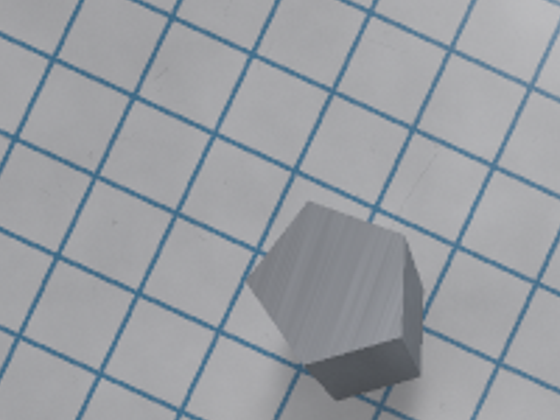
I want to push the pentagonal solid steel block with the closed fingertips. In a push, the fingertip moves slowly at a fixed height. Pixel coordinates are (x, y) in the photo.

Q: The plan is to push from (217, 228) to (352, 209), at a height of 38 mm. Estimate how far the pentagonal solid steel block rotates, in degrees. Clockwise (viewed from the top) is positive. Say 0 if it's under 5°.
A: 34
